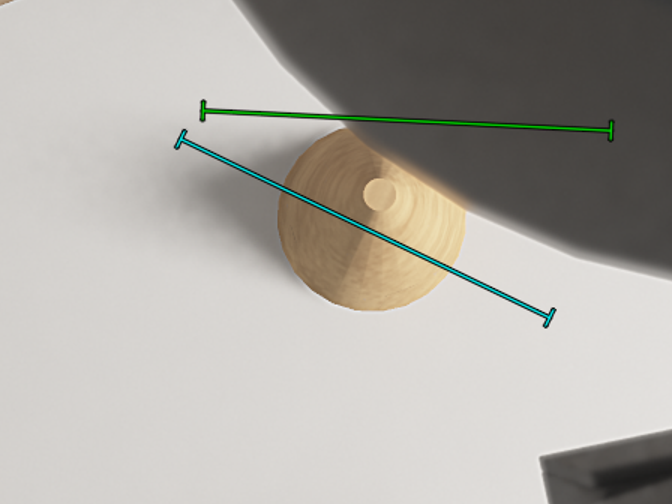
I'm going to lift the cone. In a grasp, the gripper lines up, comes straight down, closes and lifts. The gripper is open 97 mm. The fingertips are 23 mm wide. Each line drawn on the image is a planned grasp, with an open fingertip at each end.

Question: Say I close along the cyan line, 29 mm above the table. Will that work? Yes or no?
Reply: Yes
